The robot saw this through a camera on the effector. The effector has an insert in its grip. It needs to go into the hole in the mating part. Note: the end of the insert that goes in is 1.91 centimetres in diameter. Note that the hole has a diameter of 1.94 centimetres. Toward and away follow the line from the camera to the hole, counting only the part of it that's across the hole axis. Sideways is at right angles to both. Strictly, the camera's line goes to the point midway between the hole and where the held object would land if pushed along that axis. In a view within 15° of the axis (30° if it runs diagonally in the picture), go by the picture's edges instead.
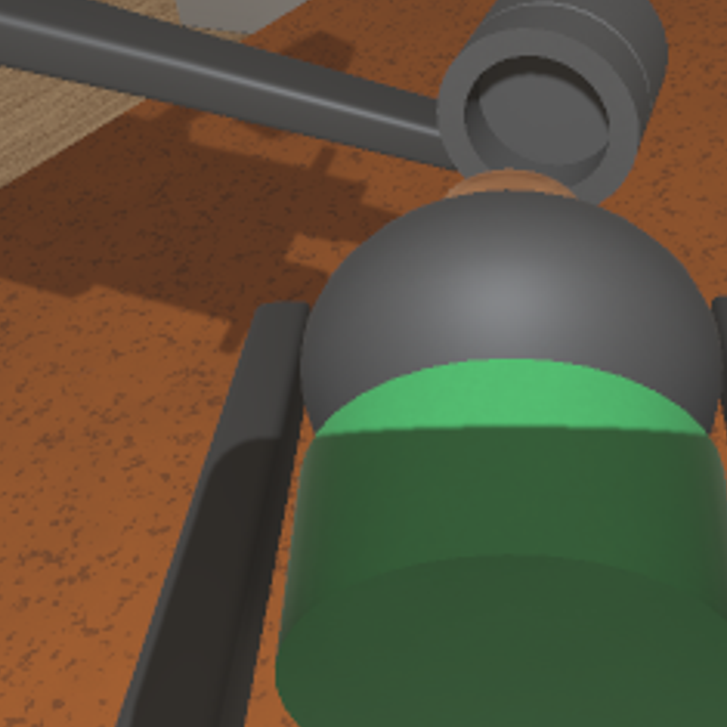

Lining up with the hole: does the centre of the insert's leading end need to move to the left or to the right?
left

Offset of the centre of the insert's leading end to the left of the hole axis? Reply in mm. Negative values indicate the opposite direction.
-2.7

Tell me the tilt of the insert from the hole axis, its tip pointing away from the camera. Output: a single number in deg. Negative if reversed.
-9

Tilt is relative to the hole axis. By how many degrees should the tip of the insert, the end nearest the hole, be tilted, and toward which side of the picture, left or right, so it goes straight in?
19° to the right

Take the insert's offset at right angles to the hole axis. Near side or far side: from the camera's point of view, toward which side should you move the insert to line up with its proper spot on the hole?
Near side

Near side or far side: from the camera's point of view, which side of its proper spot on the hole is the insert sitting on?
Far side
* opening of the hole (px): (535, 124)
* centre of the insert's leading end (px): (509, 222)
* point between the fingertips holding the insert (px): (510, 325)
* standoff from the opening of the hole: 14.4 mm
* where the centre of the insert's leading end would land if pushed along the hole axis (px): (537, 166)
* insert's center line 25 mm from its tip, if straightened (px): (450, 341)
